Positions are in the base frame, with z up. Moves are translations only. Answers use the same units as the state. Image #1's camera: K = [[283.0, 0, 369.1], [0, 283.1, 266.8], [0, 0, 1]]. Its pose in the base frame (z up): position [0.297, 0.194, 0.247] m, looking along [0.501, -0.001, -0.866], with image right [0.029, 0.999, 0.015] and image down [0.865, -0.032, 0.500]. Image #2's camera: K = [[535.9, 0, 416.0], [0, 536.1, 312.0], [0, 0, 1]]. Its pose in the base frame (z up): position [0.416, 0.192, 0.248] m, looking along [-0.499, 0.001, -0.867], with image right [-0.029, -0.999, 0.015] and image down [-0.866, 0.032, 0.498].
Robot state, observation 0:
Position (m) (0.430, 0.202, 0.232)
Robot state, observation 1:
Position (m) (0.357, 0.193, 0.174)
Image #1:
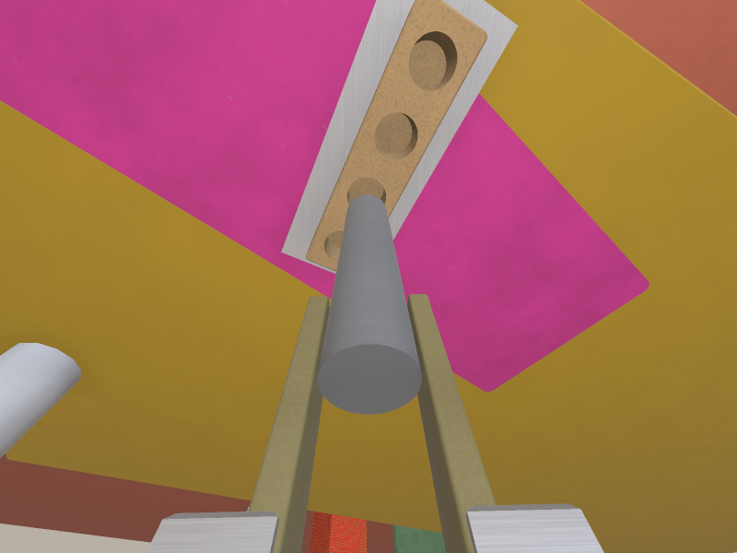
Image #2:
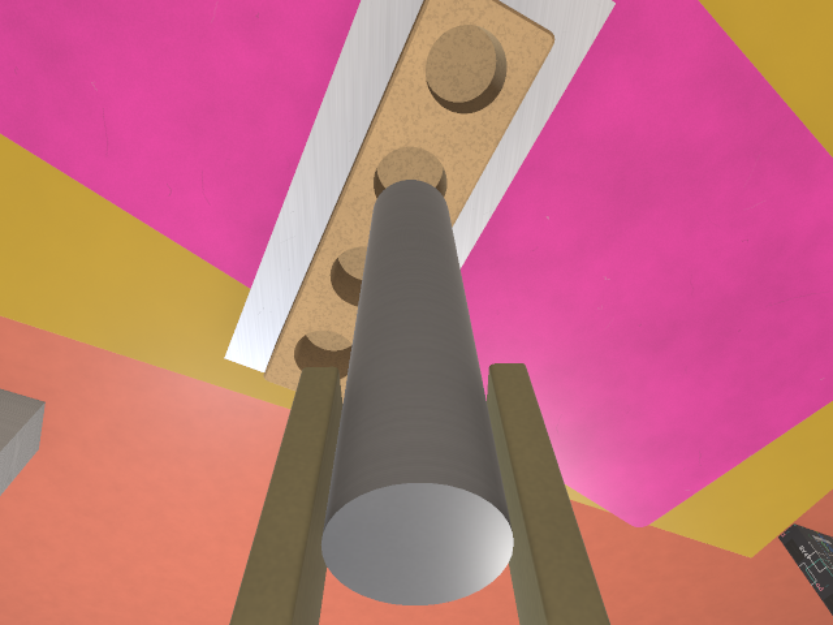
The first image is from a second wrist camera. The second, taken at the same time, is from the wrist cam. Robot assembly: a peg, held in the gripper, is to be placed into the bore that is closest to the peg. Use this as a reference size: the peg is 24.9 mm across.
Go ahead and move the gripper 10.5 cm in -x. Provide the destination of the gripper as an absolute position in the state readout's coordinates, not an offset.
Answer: (0.252, 0.193, 0.174)

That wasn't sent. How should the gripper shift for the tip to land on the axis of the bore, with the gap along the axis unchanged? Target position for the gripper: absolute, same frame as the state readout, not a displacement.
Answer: (0.357, 0.193, 0.174)
